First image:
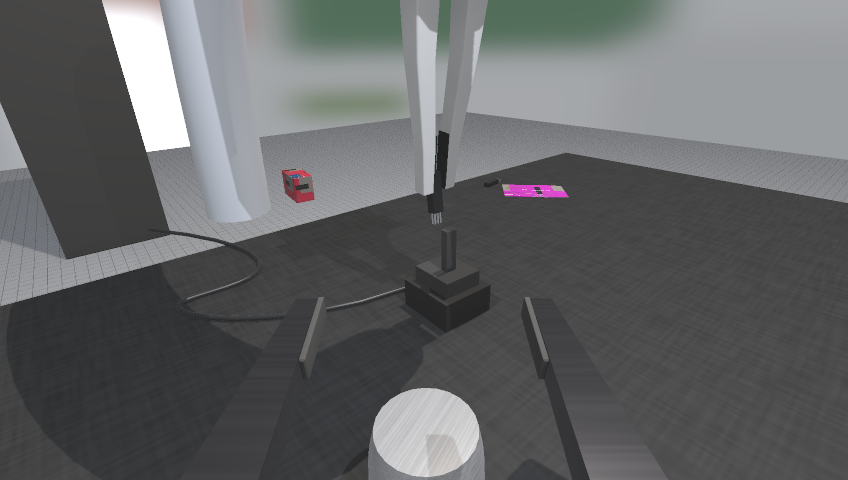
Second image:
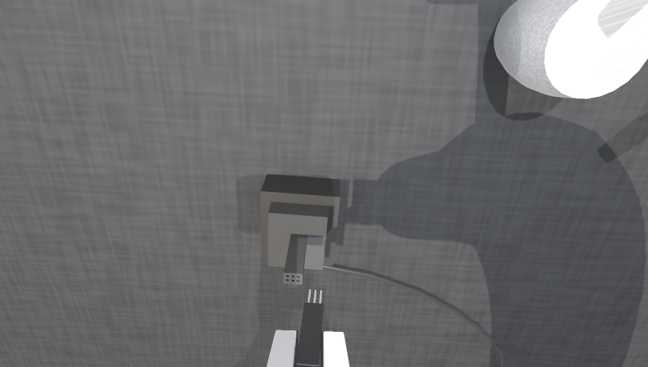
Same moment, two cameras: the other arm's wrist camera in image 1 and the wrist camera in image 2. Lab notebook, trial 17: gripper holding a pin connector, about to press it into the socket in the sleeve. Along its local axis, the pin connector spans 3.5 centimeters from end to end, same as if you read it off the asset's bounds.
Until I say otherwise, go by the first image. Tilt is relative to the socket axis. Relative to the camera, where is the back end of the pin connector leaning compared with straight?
Away from the camera

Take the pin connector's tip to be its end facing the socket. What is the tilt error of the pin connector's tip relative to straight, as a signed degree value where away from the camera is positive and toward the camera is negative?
-9°

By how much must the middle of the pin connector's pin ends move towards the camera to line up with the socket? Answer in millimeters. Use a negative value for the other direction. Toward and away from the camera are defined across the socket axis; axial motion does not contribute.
-7.2

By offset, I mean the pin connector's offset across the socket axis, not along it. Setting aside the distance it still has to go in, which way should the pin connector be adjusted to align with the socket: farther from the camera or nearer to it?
Farther

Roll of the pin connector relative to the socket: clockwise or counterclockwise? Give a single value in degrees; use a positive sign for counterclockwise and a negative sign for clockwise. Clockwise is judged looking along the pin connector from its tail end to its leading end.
2

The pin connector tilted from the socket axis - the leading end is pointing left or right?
right

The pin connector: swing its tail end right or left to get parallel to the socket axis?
right
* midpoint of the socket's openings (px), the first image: (449, 229)
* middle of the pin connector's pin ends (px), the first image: (436, 223)
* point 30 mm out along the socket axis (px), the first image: (449, 188)
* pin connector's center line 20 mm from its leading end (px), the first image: (434, 194)
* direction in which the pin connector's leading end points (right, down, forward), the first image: [0.09, 0.96, 0.27]
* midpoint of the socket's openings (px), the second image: (292, 278)
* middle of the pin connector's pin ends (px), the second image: (315, 292)
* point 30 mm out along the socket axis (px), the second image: (285, 329)
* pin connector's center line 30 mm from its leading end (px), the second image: (308, 355)
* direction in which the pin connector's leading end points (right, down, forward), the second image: [0.07, -0.59, 0.81]
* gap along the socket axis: 7.6 mm
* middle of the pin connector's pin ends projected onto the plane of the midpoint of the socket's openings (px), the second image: (316, 280)
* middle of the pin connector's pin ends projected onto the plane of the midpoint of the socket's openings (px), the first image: (436, 233)

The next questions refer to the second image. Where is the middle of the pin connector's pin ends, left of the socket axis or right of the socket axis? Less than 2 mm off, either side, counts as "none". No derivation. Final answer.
right

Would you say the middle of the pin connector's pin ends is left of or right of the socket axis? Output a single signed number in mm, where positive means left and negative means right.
-11.1
